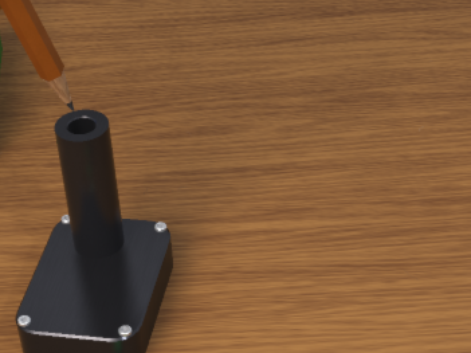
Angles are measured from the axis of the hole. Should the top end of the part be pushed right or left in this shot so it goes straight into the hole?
Right.

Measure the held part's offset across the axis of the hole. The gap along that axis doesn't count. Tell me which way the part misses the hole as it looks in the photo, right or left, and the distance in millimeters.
Left, 2.6 millimeters

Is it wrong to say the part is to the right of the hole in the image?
Yes

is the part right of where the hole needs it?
no

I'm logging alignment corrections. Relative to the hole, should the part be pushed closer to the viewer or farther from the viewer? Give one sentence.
It should be pushed farther from the viewer.

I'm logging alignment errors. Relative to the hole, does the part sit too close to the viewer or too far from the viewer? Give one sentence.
It sits too close to the viewer.

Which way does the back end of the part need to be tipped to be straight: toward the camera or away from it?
The back end needs to be tipped away from the camera.

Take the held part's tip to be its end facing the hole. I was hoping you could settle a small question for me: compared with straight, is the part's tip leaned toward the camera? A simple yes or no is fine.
No
